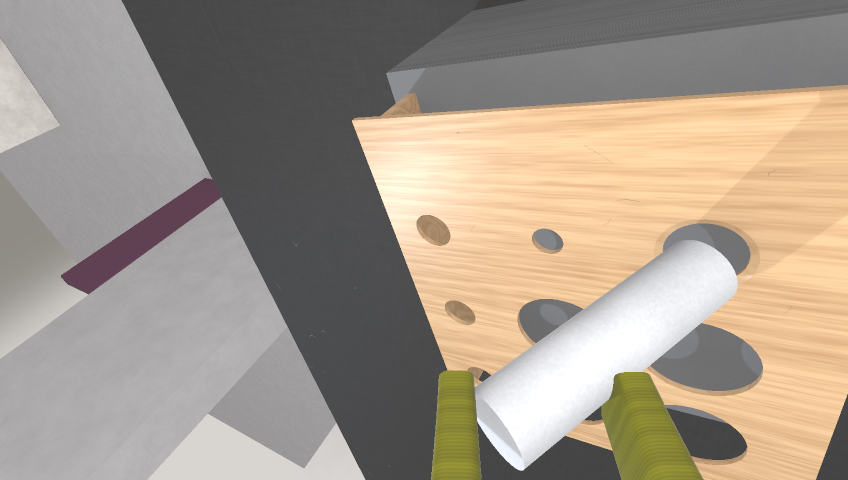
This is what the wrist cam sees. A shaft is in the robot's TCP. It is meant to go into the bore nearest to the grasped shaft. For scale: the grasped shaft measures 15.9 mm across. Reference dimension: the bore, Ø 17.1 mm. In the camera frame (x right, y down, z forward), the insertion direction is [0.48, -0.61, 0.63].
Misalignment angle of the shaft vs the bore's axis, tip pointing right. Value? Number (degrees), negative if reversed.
28

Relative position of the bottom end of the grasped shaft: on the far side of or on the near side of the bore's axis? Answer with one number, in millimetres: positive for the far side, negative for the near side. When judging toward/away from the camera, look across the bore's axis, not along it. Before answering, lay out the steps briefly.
Tip at (700, 271), bore at (704, 256)
Gap along the axis ≈ 3.9 mm
Pushed straight in, it lands at (702, 260)
Its miss has a component of 4.2 px to the far side
Scale that way ≈ 3.41 px/mm
Offset = 4.2 / 3.41 = 1.2 mm
Answer: 1.2

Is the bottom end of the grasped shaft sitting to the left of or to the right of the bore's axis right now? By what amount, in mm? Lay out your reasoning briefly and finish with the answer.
Tip at (700, 271), bore at (704, 256)
Gap along the axis ≈ 3.9 mm
Pushed straight in, it lands at (702, 260)
Its miss has a component of 1.2 px left
Scale that way ≈ 5.16 px/mm
Offset = 1.2 / 5.16 = 0.2 mm
Answer: 0.2 mm left
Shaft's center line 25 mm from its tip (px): (623, 331)
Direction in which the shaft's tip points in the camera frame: [0.82, -0.46, 0.32]
